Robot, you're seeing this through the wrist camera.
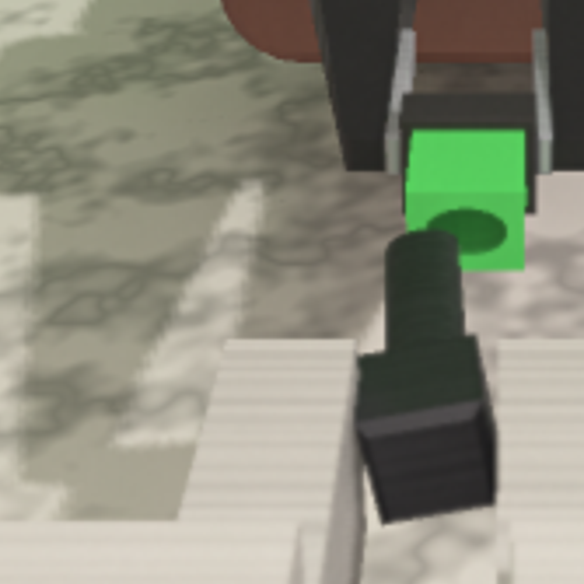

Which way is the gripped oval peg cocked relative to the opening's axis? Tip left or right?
left

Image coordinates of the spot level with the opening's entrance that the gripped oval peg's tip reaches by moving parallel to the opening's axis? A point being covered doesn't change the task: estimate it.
(423, 225)

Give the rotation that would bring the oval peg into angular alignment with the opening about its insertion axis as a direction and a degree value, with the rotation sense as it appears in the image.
clockwise 10 deg

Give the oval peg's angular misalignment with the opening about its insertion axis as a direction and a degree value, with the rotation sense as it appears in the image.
anticlockwise 10 deg

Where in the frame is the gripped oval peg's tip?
(421, 248)

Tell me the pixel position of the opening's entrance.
(466, 232)

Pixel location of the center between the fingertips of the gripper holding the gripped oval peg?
(430, 431)

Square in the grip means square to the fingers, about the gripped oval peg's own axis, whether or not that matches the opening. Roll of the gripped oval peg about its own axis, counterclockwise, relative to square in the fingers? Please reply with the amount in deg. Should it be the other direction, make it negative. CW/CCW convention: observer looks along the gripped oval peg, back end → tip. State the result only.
10

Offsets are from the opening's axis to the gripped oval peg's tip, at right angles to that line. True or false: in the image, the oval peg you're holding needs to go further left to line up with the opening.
False

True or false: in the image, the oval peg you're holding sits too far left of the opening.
True

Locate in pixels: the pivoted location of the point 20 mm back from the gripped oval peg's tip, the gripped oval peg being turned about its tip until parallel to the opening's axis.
(412, 348)

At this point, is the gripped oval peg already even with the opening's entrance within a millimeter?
no

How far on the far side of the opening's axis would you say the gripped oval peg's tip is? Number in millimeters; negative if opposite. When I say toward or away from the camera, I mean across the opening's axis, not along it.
-0.4

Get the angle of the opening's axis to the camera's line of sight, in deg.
27

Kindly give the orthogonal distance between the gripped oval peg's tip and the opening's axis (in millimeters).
4.6
